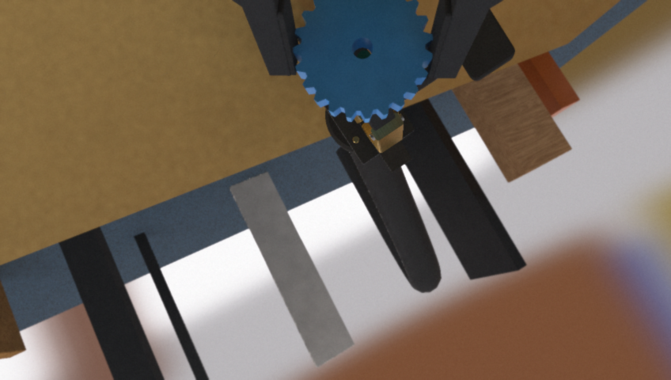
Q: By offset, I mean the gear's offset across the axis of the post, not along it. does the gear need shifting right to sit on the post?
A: yes
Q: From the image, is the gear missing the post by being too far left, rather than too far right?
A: Yes
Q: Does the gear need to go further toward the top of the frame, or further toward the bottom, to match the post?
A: Further toward the top
